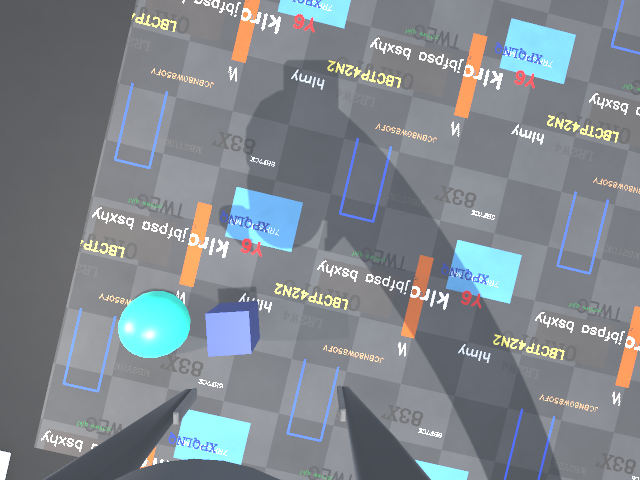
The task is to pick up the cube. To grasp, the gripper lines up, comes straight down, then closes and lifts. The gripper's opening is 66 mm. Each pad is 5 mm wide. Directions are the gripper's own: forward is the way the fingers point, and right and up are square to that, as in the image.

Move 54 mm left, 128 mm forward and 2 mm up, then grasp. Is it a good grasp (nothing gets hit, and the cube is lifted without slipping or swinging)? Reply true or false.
true

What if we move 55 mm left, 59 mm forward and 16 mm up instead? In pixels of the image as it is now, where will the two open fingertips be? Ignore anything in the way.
(151, 322) and (249, 320)

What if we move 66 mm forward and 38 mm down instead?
(237, 393) and (330, 391)

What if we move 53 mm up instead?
(195, 280) and (336, 279)

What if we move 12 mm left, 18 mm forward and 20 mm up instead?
(188, 337) and (311, 336)
